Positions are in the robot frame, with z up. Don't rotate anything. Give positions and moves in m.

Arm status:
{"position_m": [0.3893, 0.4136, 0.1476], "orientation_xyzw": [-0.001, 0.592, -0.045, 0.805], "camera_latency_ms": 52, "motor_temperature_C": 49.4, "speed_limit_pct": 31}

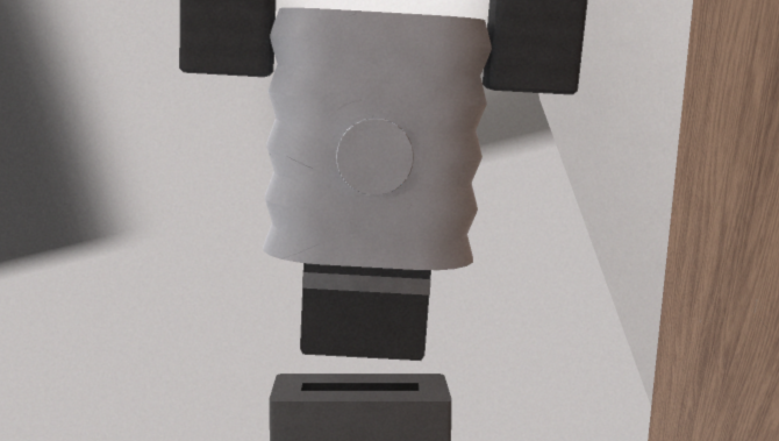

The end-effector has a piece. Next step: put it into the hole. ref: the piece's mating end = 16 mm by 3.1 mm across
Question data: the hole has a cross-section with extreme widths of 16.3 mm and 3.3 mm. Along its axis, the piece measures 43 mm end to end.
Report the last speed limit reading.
31%
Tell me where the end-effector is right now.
[0.3893, 0.4136, 0.1476]
